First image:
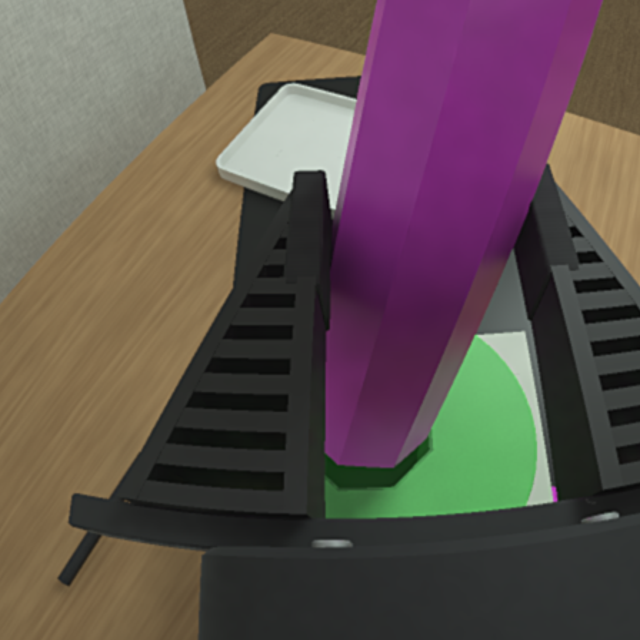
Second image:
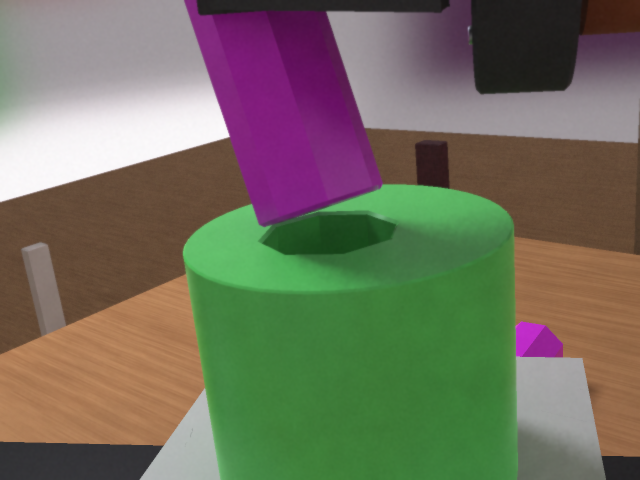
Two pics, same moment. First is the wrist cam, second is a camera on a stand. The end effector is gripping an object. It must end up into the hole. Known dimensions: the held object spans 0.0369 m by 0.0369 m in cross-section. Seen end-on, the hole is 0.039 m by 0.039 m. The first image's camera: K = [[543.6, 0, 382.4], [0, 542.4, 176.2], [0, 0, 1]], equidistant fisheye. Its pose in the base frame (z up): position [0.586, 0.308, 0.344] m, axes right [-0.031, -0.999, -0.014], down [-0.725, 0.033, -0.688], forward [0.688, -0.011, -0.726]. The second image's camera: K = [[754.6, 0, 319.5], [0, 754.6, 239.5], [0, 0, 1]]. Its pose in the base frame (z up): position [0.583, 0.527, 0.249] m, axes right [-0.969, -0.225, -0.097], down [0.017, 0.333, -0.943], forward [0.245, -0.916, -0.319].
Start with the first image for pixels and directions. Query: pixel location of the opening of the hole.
(365, 427)

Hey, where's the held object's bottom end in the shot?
(362, 416)

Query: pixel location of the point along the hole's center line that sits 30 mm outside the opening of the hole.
(360, 394)

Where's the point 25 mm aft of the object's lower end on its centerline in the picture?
(379, 363)

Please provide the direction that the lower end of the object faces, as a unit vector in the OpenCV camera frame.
[-0.20, 0.85, 0.48]

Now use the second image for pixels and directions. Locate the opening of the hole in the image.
(329, 231)

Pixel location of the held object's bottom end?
(322, 207)

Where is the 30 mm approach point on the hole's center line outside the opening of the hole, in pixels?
(319, 134)

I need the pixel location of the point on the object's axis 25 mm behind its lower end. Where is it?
(296, 129)

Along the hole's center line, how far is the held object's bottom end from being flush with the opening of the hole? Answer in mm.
8 mm

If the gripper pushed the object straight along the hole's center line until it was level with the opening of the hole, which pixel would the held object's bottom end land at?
(325, 231)

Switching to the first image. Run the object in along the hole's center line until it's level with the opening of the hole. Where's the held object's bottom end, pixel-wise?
(364, 423)

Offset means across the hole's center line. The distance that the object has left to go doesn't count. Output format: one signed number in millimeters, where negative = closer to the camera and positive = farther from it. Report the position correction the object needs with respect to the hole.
-1

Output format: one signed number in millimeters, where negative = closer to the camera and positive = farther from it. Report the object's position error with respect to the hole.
1

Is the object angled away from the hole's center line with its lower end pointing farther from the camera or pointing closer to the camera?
closer

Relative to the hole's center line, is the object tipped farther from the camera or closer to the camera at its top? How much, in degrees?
15° farther

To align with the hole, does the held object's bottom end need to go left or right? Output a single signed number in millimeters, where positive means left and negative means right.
0
